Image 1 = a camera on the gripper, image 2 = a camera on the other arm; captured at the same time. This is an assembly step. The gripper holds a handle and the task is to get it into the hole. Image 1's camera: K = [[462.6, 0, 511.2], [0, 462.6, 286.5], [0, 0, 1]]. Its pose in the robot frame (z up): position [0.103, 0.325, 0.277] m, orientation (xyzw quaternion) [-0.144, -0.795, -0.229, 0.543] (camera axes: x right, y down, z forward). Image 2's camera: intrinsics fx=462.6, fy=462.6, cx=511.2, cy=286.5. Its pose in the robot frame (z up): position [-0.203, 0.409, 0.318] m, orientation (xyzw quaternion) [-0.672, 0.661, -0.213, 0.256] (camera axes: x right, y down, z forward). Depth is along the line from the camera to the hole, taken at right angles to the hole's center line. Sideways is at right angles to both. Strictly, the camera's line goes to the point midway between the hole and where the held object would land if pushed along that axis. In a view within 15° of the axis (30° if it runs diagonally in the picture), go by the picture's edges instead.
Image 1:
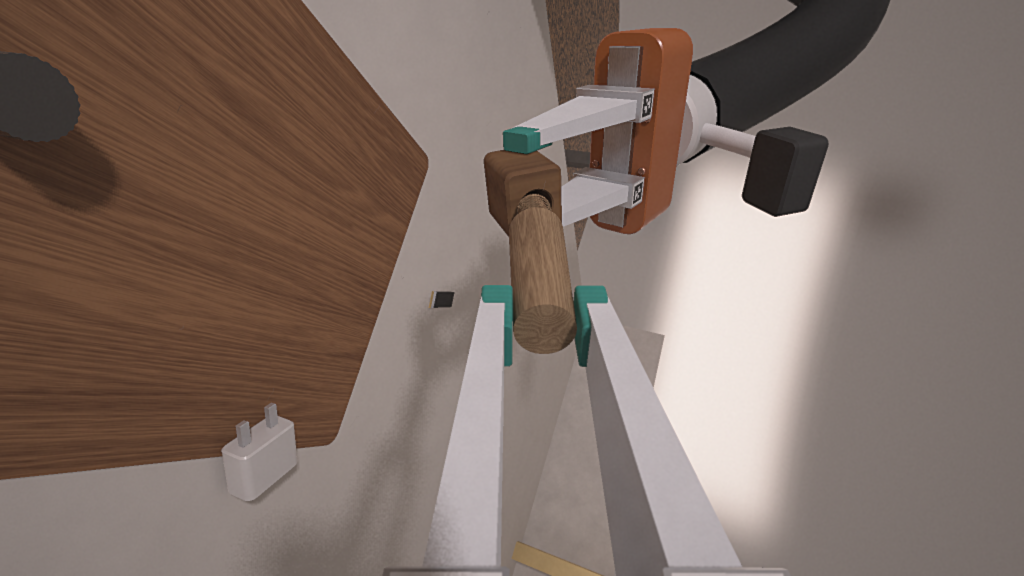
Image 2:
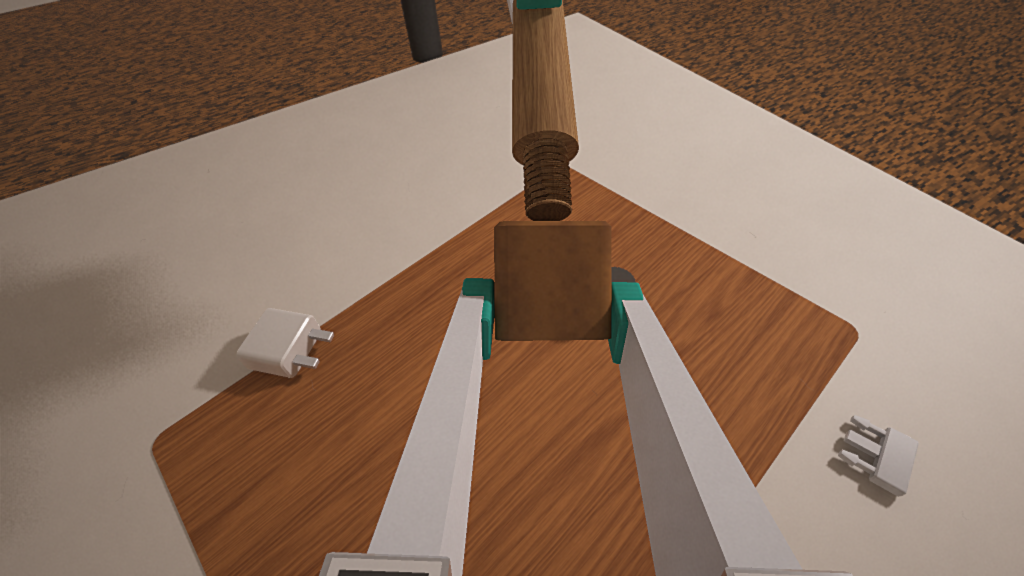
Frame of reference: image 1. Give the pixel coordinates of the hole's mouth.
(536, 207)
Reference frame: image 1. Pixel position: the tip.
(533, 209)
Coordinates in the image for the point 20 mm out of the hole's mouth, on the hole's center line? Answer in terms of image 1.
(553, 224)
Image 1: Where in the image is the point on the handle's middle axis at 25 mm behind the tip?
(536, 234)
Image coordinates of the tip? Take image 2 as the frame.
(548, 213)
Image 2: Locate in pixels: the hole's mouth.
(546, 224)
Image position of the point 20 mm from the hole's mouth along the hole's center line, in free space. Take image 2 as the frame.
(545, 162)
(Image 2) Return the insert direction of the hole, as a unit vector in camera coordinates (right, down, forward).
[0.01, 1.00, 0.04]
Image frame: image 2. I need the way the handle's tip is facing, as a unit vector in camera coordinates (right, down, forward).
[0.02, 0.95, -0.30]
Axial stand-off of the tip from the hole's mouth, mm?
4 mm
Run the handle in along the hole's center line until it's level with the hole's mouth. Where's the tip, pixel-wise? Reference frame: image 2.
(548, 225)
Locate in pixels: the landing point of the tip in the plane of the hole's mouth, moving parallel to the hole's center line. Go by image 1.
(530, 206)
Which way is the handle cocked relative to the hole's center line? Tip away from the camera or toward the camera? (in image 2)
Toward
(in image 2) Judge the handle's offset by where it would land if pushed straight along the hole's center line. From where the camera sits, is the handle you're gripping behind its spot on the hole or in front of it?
Behind
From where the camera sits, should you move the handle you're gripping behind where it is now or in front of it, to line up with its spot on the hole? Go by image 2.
In front
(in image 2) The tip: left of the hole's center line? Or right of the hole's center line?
Right
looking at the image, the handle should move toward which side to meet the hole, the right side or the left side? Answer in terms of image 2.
the left side
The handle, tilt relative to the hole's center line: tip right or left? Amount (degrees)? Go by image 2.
3° right
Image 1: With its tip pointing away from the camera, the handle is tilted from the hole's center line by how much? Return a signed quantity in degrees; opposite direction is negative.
+12
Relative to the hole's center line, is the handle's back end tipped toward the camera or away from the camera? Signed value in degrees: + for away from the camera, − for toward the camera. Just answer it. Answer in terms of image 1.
-12
